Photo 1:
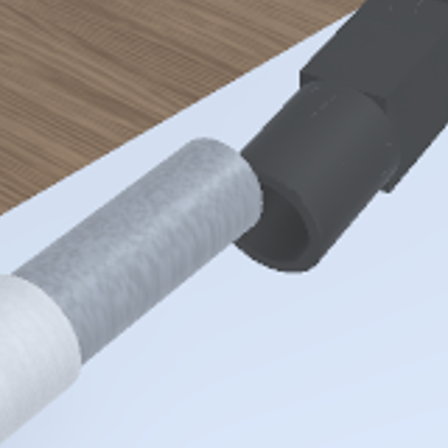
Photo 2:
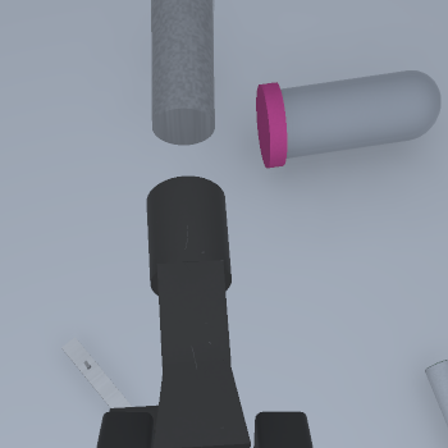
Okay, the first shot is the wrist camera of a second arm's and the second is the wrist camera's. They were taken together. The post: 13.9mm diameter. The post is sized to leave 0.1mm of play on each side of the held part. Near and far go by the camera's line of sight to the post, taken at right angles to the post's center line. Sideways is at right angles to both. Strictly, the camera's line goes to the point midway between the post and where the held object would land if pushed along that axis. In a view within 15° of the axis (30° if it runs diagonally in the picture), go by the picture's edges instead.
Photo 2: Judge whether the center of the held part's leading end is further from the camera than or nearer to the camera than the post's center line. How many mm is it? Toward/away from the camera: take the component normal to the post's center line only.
Further, 12 mm

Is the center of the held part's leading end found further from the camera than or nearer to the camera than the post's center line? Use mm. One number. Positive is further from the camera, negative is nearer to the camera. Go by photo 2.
+12

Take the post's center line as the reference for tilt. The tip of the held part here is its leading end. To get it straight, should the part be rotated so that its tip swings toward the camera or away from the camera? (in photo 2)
Toward the camera

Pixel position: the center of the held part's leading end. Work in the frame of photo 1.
(265, 222)

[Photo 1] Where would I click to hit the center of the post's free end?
(219, 185)

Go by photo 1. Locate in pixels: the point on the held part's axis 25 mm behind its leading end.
(356, 120)

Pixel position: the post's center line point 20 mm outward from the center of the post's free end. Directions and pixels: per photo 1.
(304, 118)

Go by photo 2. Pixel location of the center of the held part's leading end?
(185, 200)

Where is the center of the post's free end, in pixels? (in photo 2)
(183, 127)

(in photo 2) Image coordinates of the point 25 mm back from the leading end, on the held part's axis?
(191, 296)

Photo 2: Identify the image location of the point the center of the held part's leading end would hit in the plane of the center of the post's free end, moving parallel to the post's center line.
(185, 157)

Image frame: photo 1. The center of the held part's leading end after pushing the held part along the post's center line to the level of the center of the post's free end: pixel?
(219, 259)
